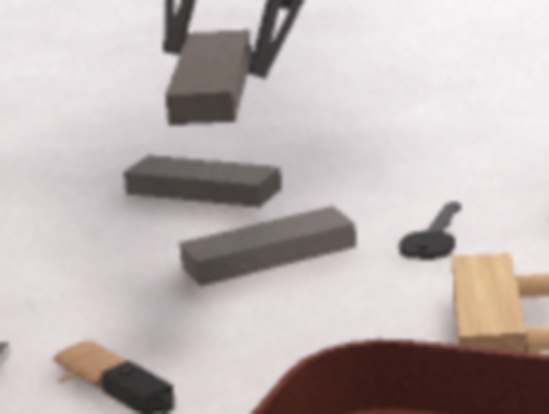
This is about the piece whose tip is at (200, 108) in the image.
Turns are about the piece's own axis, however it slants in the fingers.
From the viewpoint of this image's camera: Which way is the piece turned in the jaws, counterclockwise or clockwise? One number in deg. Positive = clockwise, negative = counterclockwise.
-19.7
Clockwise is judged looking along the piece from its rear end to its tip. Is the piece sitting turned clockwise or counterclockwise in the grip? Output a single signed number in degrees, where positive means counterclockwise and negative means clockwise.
-19.7
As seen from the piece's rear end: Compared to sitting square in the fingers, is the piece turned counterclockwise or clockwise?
Clockwise
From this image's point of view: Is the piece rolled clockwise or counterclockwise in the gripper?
Counterclockwise
